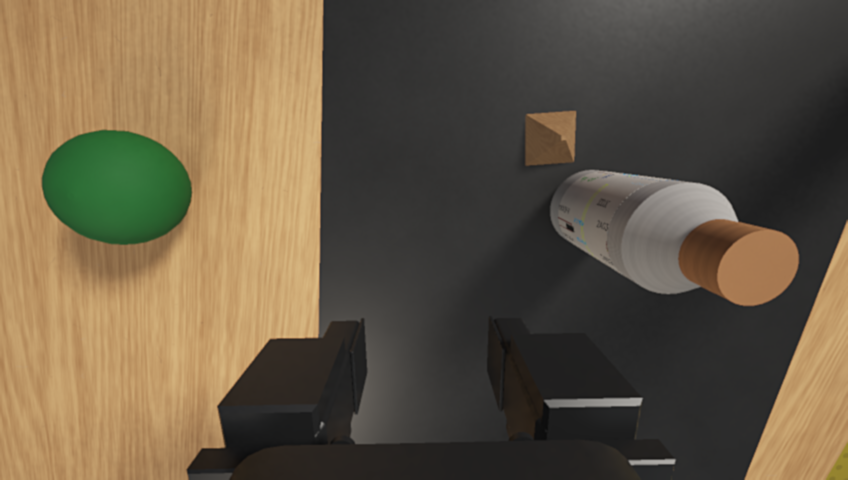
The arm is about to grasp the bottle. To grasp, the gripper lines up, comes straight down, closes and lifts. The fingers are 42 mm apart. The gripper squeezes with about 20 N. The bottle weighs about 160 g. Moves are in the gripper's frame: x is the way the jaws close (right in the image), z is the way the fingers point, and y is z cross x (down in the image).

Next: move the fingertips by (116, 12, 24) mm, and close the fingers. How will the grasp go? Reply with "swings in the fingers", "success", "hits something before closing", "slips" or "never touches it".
never touches it

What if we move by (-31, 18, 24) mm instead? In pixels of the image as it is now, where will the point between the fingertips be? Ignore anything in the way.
(353, 353)

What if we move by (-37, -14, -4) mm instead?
(312, 314)
